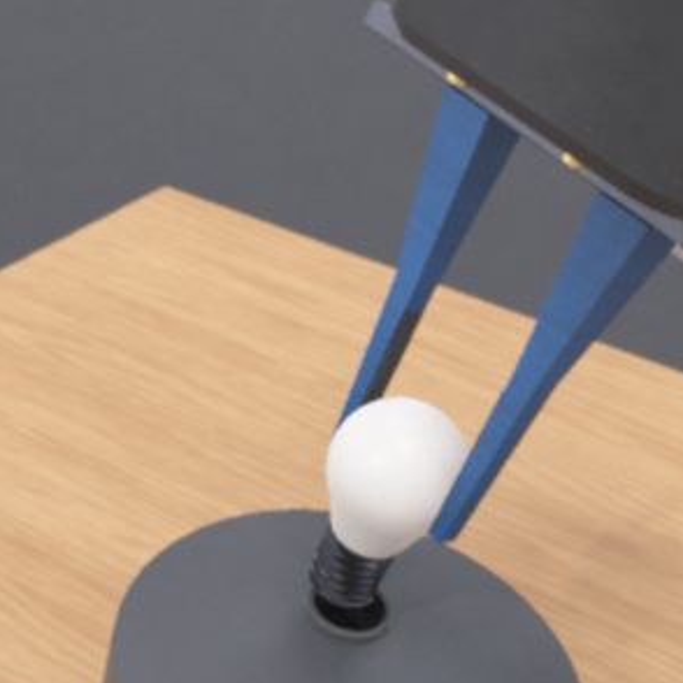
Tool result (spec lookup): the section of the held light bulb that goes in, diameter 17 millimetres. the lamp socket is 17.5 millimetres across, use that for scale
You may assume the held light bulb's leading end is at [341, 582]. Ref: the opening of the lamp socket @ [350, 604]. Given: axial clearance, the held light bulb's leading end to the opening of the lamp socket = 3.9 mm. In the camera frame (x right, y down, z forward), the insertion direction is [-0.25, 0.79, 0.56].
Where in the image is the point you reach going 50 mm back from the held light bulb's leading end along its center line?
[421, 423]
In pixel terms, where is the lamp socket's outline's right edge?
[386, 616]
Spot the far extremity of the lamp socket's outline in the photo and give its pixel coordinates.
[357, 581]
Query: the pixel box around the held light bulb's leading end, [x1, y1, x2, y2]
[309, 558, 372, 607]
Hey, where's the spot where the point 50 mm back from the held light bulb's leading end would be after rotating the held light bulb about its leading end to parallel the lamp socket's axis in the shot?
[393, 411]
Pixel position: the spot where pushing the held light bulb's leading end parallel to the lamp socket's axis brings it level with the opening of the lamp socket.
[337, 595]
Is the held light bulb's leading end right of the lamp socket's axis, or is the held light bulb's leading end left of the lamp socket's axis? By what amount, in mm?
Left, 4 mm
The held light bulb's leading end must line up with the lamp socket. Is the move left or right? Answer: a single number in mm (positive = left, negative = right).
-4
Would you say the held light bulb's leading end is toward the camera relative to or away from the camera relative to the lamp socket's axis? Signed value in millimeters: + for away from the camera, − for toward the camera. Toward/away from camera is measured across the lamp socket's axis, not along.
2
